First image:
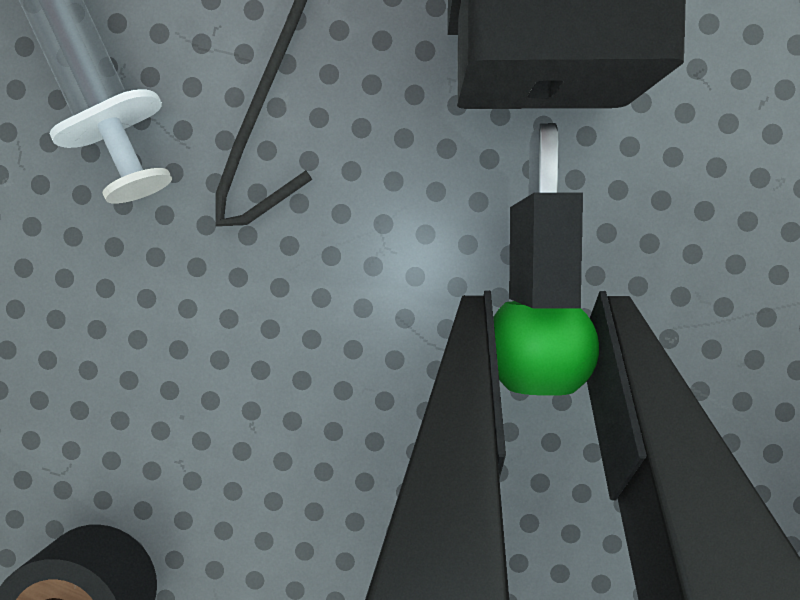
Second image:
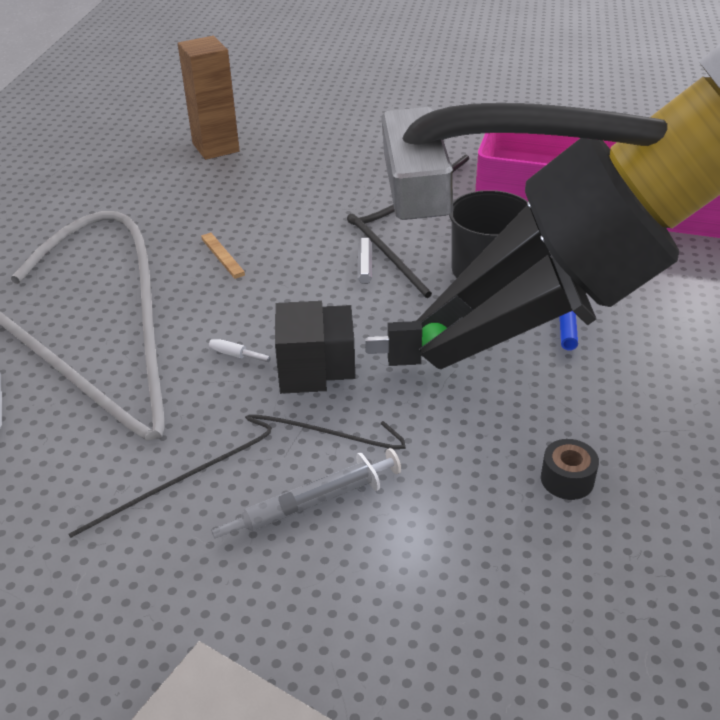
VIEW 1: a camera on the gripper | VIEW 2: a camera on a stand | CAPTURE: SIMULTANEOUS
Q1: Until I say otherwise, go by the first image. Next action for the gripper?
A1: It's lined up and straight, so push it straight in.

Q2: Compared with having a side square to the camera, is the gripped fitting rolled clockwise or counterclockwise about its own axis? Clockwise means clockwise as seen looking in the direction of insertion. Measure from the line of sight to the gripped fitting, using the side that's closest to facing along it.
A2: Clockwise

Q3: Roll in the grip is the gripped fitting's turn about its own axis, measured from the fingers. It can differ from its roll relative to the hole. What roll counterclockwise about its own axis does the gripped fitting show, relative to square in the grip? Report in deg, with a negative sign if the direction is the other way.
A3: 0
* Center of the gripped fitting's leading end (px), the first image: x=543, y=128
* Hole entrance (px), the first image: x=544, y=90
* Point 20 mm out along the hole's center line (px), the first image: x=542, y=200
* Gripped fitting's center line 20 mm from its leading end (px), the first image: x=541, y=237
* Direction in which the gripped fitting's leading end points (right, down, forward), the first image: [0.00, -1.00, -0.06]
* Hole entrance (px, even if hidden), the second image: x=353, y=346
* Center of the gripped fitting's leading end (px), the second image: x=365, y=345
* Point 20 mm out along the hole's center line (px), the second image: x=388, y=344
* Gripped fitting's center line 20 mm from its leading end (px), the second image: x=400, y=343
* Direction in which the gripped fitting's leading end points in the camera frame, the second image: [-1.00, 0.05, -0.04]
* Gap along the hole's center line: 7 mm
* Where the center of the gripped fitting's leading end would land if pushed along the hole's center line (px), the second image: x=353, y=346
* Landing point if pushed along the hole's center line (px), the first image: x=544, y=90
